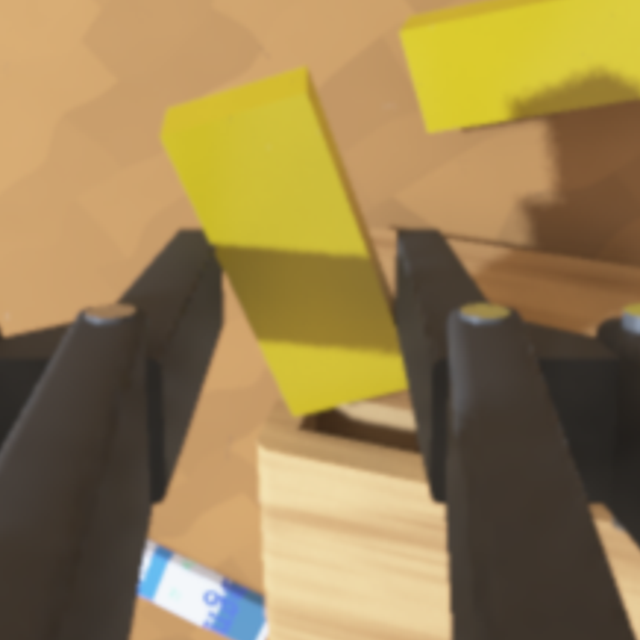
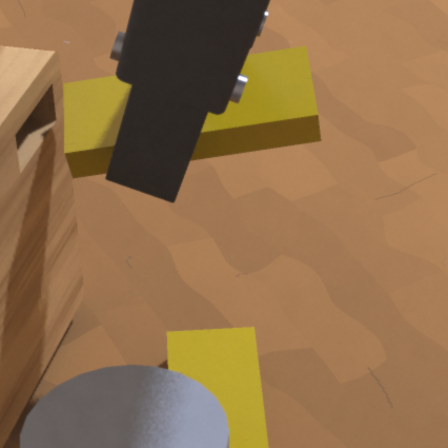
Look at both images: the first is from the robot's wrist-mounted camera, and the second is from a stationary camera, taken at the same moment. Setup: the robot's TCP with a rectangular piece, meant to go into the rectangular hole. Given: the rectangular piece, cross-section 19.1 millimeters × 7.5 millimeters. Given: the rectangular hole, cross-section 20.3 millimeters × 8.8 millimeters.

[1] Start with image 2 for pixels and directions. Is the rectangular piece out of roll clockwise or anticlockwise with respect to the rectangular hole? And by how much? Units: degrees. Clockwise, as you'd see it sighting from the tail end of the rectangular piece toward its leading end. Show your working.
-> Across its leading end, its midline runs from [67, 96] to [68, 166]
Matched to the rectangular hole, that would run from [70, 106] to [65, 155]
So it's rolled about 16° anticlockwise
=> anticlockwise, 16°

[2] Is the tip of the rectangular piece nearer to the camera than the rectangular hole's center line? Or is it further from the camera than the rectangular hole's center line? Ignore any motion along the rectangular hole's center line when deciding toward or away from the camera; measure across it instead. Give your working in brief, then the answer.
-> Image 2: leading end at [68, 130], rectangular hole at [36, 127]
Image 1: leading end at [354, 384], rectangular hole at [371, 423]
Let g be the gap along the axis, d the offset away from image 2's camera, and s the offset downward in image 2
s ≈ -0.2 mm
In image 2 it looks 6.3 mm out along the axis: 0.94 g + 0.35 d = 6.3
In image 1 it looks -2.7 mm across the axis (right is positive): -0.68 d + 0.73 s = -2.7
Solving: g = 5.3 mm, d = 3.8 mm
=> further

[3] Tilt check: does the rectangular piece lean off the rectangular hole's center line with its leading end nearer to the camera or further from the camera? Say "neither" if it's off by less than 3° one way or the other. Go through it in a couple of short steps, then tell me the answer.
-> If it were straight, the rectangular piece would be seen about 71° from end-on
It's seen about 81° from end-on
Its tail end leans 81 - 71 = 10° further from the camera, so its leading end points nearer to the camera
=> nearer

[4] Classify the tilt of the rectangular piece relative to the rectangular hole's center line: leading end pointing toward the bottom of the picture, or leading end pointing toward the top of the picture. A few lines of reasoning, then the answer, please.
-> Leading end at [68, 130]
30 mm back along its center line: [216, 107]
If it were straight, that would be at [213, 147]
The difference has a component of 40.2 px toward the top of the picture
At about 5.12 px/mm, that's 40.2 / 5.12 = 7.9 mm
Its tail end leans asin(7.9 / 30) = 15° that way, so its leading end points toward the bottom of the picture
=> down

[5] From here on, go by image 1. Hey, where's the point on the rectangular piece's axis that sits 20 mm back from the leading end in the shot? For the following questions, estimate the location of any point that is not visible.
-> [310, 281]

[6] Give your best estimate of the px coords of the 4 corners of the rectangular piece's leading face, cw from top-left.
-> [294, 382], [414, 351], [417, 385], [293, 417]

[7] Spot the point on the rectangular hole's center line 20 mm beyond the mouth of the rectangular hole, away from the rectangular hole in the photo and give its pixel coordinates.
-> [373, 314]

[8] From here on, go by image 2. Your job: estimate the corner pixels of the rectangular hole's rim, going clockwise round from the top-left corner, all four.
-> [52, 83], [56, 120], [20, 173], [15, 134]

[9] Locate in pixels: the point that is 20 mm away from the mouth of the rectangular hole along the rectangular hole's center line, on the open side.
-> [133, 138]

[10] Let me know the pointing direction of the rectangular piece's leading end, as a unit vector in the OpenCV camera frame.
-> [-0.99, 0.15, 0.06]

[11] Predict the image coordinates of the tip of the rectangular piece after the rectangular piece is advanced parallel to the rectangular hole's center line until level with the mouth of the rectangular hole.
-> [43, 127]

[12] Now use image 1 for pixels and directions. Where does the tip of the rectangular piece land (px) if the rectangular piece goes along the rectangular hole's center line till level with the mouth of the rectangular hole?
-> [353, 411]

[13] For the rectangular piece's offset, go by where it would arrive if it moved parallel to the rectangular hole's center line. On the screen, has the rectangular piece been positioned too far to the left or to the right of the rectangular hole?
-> It has been positioned too far to the left.

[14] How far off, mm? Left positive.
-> 2.6 mm
